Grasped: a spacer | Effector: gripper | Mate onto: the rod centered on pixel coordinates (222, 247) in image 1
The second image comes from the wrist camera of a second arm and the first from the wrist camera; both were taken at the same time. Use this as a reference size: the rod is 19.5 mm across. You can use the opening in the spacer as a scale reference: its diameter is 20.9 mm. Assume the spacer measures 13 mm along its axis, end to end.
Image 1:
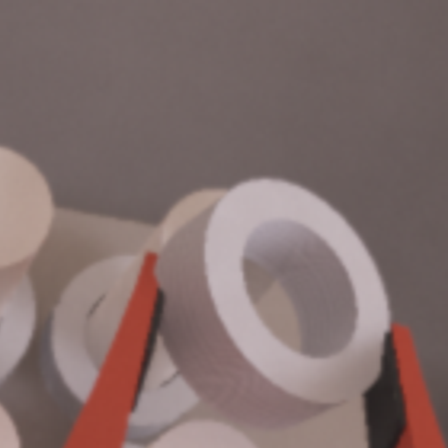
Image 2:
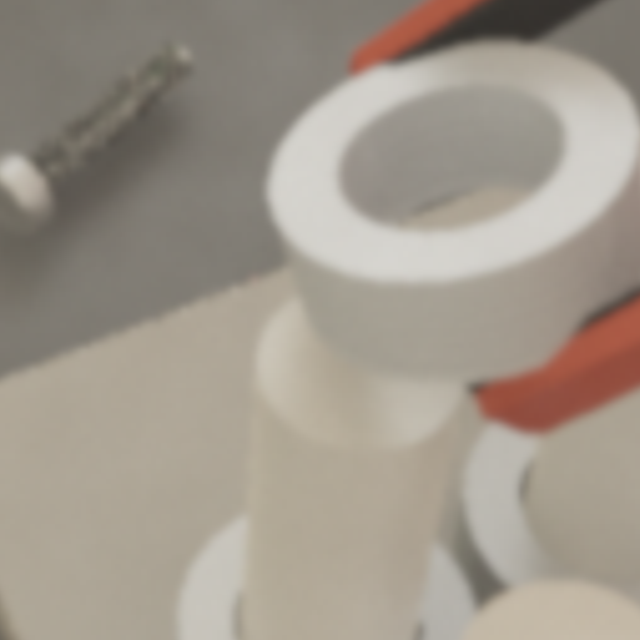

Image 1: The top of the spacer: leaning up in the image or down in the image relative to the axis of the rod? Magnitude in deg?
7° up
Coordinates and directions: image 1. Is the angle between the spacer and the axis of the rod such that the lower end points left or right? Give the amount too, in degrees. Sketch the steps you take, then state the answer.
Lower end at [245, 319]
10 mm back along its center line: [288, 294]
If it were straight, that would be at [269, 298]
The difference has a component of 20.9 px right
At about 6.7 px/mm, that's 20.9 / 6.7 = 3.1 mm
Its top leans asin(3.1 / 10) = 18° that way, so its lower end points left
Answer: 18° left
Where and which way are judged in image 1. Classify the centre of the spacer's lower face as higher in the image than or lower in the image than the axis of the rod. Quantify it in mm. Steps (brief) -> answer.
Lower end at [245, 319], rod at [222, 247]
Gap along the axis ≈ 5.6 mm
Pushed straight on, it lands at [232, 330]
Its miss has a component of 81.5 px down in the image
Scale that way ≈ 6.25 px/mm
Offset = 81.5 / 6.25 = 13.0 mm
Answer: 13.0 mm lower
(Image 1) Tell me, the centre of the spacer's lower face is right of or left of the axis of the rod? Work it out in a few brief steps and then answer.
Lower end at [245, 319], rod at [222, 247]
Gap along the axis ≈ 5.6 mm
Pushed straight on, it lands at [232, 330]
Its miss has a component of 9.9 px right
Scale that way ≈ 6.22 px/mm
Offset = 9.9 / 6.22 = 1.6 mm
Answer: right
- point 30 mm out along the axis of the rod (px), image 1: [294, 171]
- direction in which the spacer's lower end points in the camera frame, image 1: [-0.58, 0.47, 0.67]
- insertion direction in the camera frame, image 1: [-0.30, 0.43, 0.85]
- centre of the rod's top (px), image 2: [361, 364]
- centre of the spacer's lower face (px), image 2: [474, 261]
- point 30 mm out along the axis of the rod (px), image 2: [387, 159]
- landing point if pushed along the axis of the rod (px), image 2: [467, 296]
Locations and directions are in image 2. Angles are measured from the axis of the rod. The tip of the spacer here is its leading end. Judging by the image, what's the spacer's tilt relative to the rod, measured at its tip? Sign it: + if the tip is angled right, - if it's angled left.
17°
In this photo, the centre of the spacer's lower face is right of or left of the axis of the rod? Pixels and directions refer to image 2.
right
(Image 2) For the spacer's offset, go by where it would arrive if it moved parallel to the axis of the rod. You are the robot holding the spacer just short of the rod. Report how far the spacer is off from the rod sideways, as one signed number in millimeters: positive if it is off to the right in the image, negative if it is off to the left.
+8.8 mm
